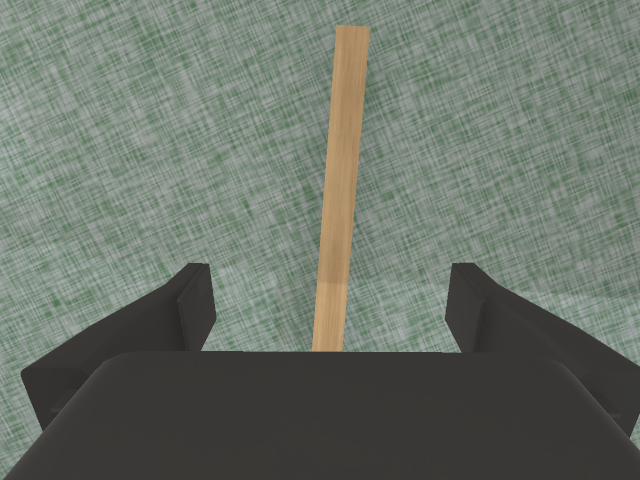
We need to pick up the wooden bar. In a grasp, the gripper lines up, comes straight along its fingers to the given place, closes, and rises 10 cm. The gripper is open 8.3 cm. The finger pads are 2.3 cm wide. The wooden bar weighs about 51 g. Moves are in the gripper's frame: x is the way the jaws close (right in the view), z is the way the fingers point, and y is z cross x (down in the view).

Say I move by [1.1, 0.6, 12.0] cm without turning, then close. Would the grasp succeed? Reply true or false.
true

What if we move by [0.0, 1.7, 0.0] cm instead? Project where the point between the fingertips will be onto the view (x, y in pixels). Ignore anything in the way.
[329, 331]

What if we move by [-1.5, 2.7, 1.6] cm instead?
[295, 328]

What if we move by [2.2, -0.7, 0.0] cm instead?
[392, 273]

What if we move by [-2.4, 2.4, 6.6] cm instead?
[285, 269]
